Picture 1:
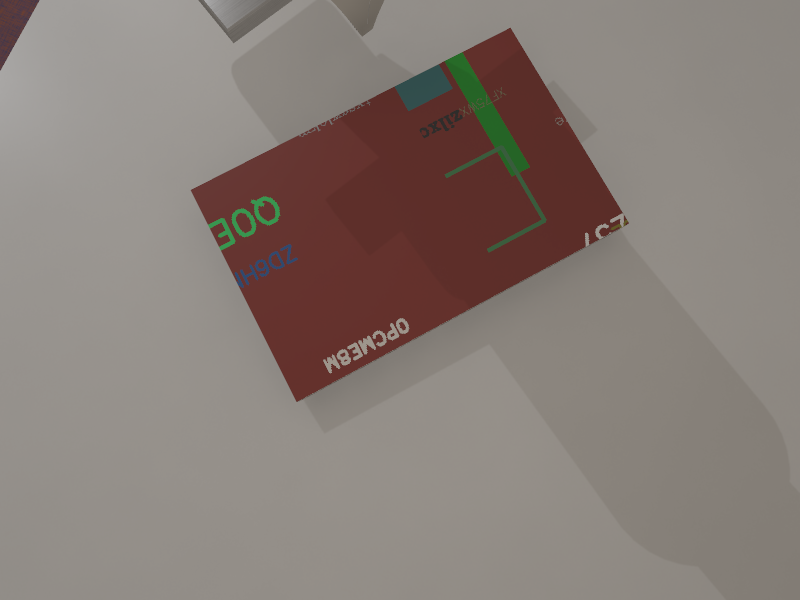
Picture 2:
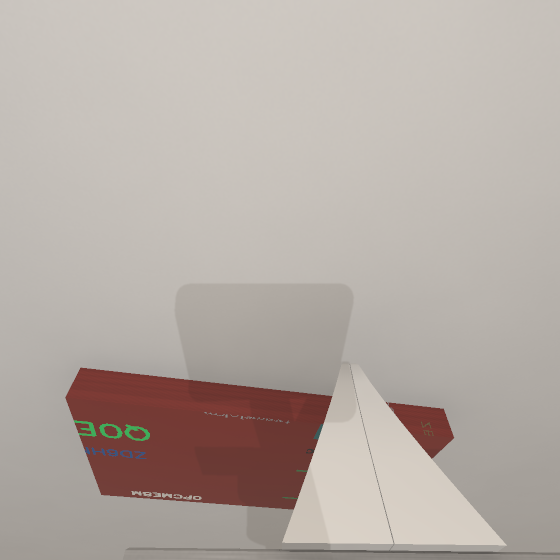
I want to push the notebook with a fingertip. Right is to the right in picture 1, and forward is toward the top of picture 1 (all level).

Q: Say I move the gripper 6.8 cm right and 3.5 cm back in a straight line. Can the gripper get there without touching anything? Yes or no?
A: No
